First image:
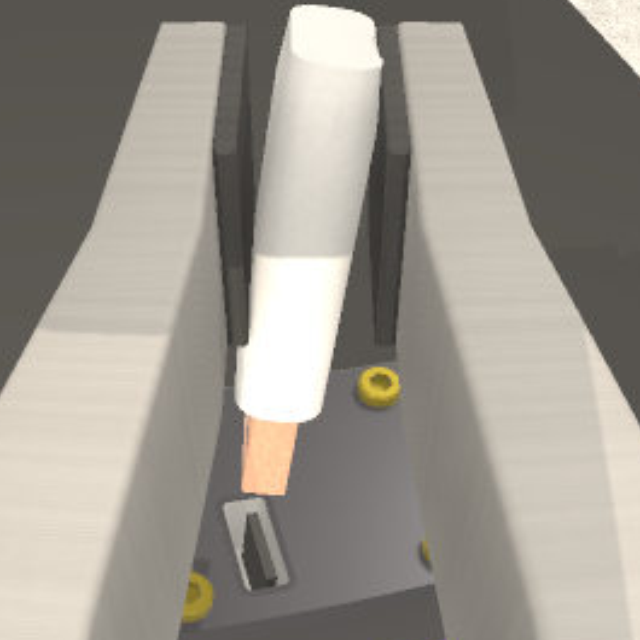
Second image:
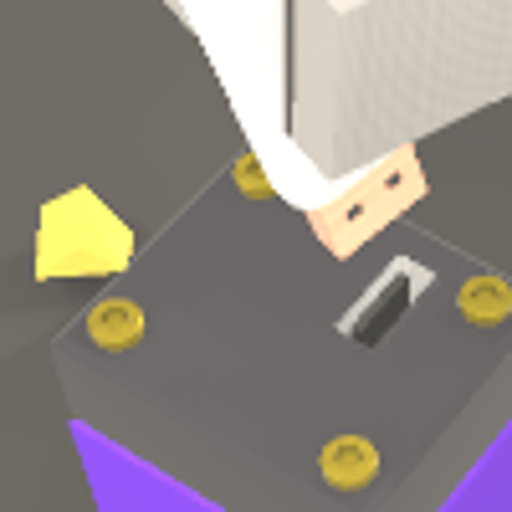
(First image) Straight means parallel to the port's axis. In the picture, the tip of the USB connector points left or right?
left

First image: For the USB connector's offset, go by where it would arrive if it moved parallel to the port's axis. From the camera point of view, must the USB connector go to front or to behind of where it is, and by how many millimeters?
To front, 1 mm

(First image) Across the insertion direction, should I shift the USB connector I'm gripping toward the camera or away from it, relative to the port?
I should shift it toward the camera.

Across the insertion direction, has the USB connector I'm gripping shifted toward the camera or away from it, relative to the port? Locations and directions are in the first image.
It has shifted away from the camera.

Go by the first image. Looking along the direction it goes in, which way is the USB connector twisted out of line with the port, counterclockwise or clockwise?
It's twisted 16.0° clockwise out of line.

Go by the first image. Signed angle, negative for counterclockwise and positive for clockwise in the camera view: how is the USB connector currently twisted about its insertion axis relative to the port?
16.0°

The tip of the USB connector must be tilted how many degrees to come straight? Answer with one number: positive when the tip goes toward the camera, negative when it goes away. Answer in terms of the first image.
-11.3°
